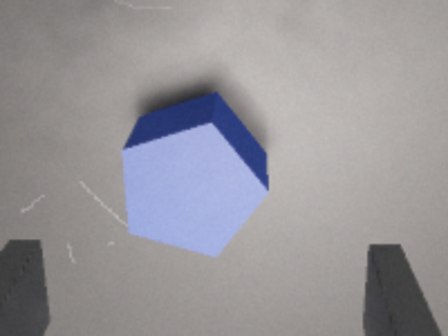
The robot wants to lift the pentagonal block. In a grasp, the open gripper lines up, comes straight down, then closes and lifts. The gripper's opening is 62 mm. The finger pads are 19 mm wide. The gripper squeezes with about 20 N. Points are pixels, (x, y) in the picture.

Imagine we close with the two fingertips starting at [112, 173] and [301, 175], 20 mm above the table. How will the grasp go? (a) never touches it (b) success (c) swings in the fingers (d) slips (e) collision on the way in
b
